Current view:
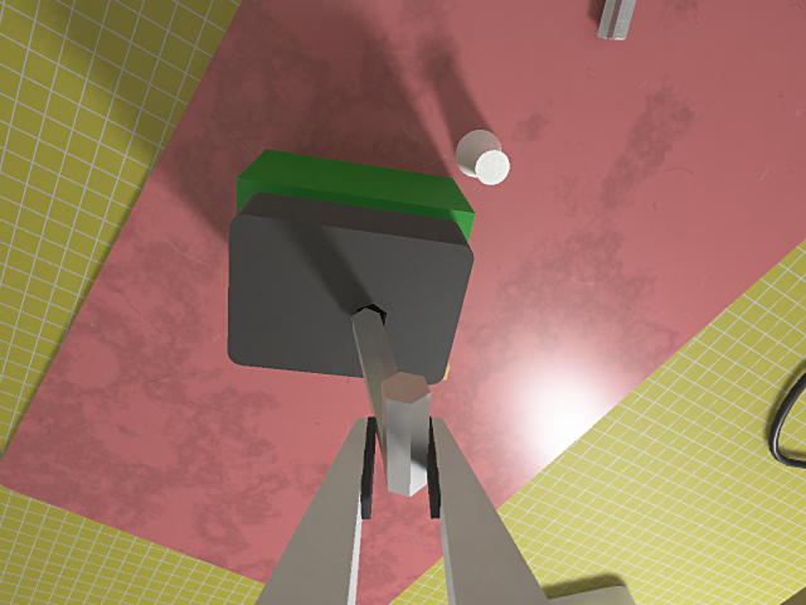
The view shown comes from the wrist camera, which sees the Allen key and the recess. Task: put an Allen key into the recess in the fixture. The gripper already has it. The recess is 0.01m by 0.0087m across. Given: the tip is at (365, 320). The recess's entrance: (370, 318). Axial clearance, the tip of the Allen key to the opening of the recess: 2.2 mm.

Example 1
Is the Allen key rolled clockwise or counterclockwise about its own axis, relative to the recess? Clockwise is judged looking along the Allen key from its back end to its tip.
Counterclockwise

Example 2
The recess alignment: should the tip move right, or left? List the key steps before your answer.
Tip at (365, 320), recess at (370, 318)
Gap along the axis ≈ 2.2 mm
Pushed straight in, it lands at (365, 316)
Its miss has a component of 5.1 px left
Scale that way ≈ 3.39 px/mm
Offset = 5.1 / 3.39 = 1.5 mm
Final answer: Right

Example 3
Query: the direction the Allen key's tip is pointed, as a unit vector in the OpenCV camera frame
[-0.20, -0.48, 0.85]

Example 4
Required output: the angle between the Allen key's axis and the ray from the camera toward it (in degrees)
33

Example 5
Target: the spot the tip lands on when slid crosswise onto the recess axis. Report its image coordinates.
(370, 322)

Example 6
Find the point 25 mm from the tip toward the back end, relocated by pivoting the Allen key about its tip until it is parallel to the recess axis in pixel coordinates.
(365, 371)
